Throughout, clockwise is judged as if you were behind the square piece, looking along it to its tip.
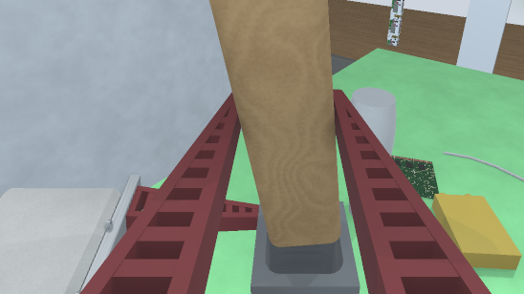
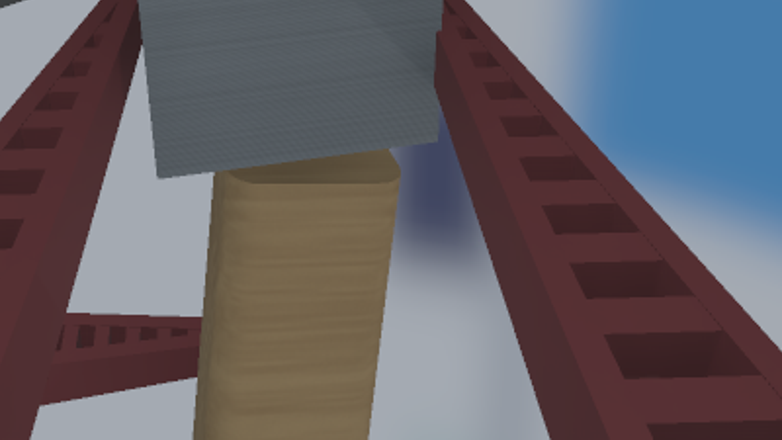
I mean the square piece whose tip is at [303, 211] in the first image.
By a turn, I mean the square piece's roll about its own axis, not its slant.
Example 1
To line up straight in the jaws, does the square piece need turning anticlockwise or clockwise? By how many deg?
Clockwise, 0.5°
